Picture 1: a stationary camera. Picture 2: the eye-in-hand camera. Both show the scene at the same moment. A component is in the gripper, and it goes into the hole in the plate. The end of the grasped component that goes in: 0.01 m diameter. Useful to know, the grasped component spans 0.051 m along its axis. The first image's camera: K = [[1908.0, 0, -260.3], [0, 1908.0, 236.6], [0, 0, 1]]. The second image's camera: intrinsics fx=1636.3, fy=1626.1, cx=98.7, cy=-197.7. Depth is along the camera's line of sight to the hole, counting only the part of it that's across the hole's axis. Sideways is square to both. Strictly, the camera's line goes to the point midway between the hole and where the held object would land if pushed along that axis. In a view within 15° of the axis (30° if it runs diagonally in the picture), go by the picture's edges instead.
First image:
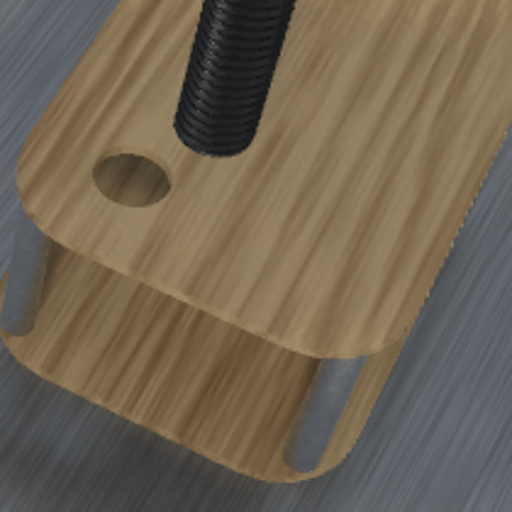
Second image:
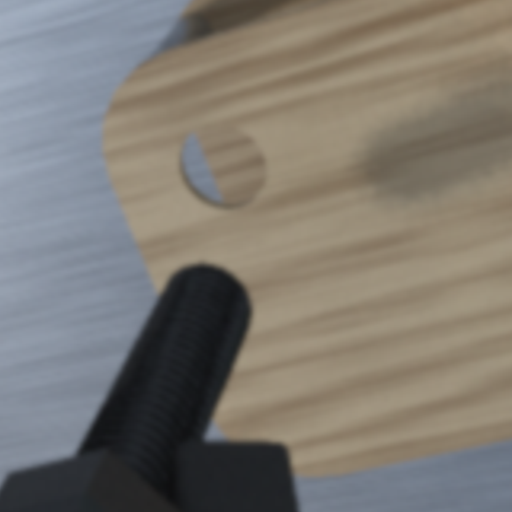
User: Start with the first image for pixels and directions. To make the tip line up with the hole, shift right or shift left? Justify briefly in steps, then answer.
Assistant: Tip at [213, 129], hole at [132, 175]
Gap along the axis ≈ 16.1 mm
Pushed straight in, it lands at [190, 209]
Its miss has a component of 65.2 px right
Scale that way ≈ 7.89 px/mm
Offset = 65.2 / 7.89 = 8.3 mm
So: left

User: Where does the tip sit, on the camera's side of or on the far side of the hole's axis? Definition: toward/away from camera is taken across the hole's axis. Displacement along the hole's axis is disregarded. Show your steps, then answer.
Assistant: The first image: tip at [213, 129], hole at [132, 175]
The second image: tip at [208, 304], hole at [222, 167]
Let g be the gap along the axis, d the offset away from the first image's camera, and s the offset to the right in the first image
s ≈ 8.3 mm
In the first image it looks 7.7 mm out along the axis: 0.64 g + 0.77 d - 0.02 s = 7.7
In the second image it looks 13.1 mm out along the axis: 0.45 g - 0.8 d + 0.4 s = 13.1
Solving: g = 16.1 mm, d = -3.2 mm
So: camera's side

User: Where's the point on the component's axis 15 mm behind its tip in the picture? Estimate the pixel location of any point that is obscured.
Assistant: [237, 42]

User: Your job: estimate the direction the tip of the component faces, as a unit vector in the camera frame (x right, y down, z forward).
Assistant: [0.01, 0.63, 0.78]

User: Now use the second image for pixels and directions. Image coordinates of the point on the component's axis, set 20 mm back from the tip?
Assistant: [163, 399]

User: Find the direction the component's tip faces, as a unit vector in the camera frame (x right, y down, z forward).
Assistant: [0.27, -0.16, 0.95]

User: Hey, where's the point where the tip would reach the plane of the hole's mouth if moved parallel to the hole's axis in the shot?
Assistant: [241, 239]
